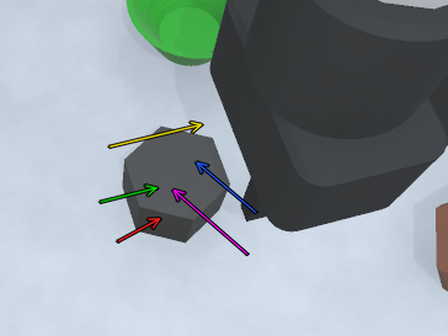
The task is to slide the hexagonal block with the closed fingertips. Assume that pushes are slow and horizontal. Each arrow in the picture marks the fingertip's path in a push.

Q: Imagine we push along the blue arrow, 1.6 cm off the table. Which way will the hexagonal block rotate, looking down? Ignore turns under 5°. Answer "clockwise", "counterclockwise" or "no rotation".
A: counterclockwise
